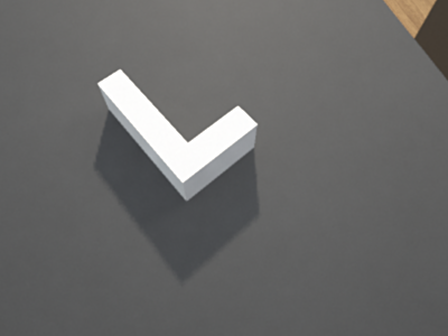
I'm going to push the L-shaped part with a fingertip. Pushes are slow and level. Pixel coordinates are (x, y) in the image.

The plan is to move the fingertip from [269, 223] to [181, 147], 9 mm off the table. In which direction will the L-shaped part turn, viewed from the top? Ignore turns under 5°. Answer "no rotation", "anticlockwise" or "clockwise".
no rotation
